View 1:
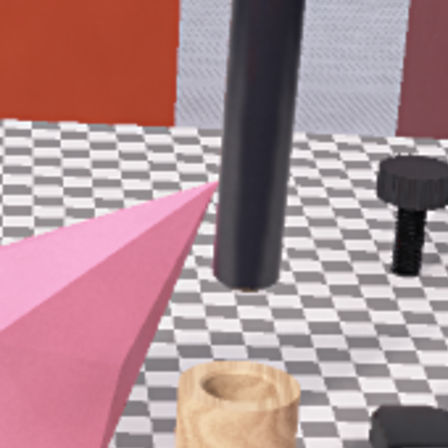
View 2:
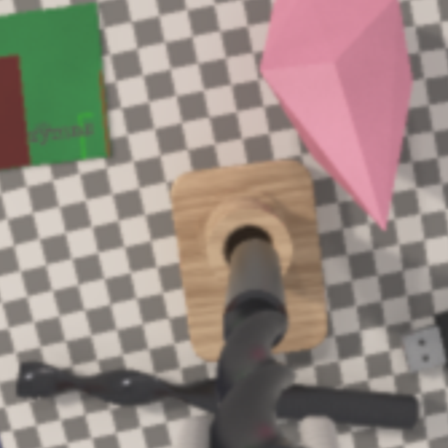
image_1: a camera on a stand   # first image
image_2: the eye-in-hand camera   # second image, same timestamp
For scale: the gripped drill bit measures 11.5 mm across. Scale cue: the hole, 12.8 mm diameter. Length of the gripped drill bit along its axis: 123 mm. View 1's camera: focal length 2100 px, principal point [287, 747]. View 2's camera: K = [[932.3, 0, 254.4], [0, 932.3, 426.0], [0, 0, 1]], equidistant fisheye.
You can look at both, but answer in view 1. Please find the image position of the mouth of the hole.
[239, 385]

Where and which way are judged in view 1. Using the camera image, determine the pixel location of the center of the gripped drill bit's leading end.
[245, 280]

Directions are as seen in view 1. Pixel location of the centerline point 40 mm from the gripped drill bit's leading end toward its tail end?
[265, 44]

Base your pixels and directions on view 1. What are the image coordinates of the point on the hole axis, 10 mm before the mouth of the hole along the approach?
[243, 331]

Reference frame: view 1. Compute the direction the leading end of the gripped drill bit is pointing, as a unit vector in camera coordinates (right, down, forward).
[-0.09, 0.79, 0.61]

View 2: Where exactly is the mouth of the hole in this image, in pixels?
[249, 250]

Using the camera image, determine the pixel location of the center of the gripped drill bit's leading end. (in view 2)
[255, 262]

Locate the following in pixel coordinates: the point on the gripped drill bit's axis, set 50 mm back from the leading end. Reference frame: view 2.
[255, 316]

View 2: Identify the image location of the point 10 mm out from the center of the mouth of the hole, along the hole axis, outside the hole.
[252, 257]

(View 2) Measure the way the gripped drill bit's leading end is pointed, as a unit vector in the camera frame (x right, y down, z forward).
[0.00, -0.36, 0.93]

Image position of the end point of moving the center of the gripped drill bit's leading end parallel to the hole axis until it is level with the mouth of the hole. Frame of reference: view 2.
[249, 249]

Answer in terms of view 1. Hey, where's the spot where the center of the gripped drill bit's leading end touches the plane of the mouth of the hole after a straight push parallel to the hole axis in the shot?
[238, 385]

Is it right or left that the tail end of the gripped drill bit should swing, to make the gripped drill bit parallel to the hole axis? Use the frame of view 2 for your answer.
Right

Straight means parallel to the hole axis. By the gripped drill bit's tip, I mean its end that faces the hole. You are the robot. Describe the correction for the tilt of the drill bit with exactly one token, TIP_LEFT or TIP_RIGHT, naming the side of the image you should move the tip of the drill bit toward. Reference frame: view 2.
TIP_LEFT

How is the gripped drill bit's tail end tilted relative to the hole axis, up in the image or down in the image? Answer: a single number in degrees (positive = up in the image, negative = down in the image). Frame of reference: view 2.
-1

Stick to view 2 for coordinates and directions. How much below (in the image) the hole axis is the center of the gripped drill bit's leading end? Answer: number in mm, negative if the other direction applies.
0
